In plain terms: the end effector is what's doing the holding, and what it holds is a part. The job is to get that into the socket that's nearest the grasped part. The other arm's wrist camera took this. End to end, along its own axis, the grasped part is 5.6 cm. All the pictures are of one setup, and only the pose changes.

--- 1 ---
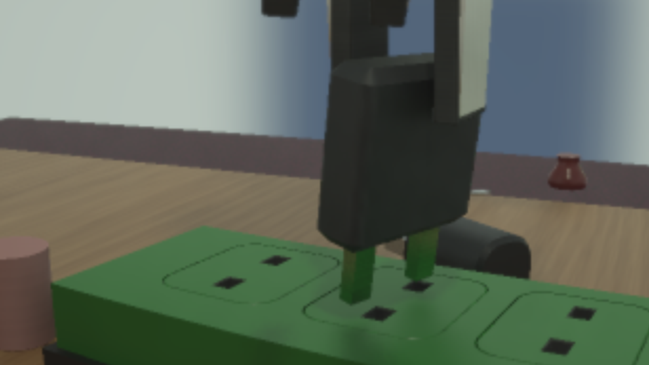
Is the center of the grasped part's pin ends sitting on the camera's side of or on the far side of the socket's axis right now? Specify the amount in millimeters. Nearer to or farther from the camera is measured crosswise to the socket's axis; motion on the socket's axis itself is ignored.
Camera's side, 3 mm
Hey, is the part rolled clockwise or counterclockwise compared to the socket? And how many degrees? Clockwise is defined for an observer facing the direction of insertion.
Clockwise, 18°
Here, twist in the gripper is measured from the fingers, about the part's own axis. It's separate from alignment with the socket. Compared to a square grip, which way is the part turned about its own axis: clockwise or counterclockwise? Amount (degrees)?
Clockwise, 18°
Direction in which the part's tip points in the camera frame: [-0.10, 0.95, 0.31]

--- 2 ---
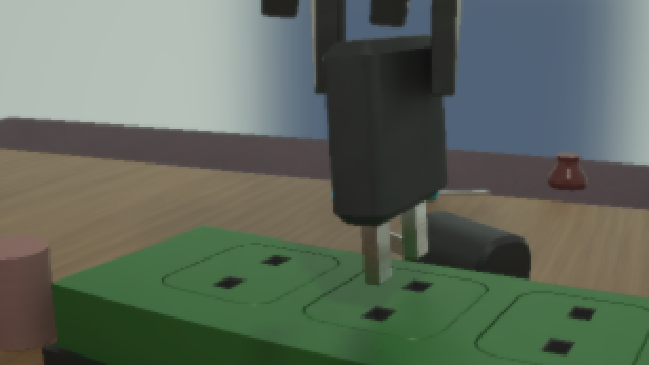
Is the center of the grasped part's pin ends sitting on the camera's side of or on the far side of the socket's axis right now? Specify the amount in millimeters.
Far side, 2 mm
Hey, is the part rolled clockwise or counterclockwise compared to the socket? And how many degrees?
Counterclockwise, 1°
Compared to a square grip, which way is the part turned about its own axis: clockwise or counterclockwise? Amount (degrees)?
Clockwise, 23°
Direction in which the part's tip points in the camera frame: [0.06, 0.98, 0.16]
